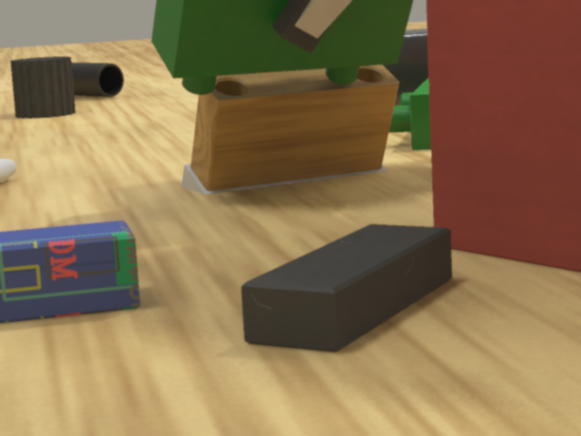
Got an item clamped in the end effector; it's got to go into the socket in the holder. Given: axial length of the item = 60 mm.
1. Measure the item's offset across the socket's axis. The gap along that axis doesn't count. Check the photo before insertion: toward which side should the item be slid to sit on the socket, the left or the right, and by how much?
The right, 7.6 mm

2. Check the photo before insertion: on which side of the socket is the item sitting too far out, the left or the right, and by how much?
The left, 7.6 mm

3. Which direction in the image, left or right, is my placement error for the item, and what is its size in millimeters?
Left, 7.6 mm

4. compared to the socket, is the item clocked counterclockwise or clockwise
clockwise

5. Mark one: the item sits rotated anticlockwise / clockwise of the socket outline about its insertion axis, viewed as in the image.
clockwise

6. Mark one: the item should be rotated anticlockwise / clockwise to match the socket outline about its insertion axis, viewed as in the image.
anticlockwise

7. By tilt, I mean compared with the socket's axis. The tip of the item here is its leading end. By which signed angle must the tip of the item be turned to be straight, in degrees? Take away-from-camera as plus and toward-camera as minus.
-4°

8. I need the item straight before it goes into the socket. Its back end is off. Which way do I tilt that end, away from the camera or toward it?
Away from the camera.

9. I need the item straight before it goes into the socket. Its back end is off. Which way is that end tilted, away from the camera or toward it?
Toward the camera.

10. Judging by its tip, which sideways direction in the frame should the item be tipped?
Right

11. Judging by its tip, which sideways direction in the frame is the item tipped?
Left

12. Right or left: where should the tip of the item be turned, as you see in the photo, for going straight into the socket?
right

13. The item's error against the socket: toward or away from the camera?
Toward

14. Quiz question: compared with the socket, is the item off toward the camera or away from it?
Toward it

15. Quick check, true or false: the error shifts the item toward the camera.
True
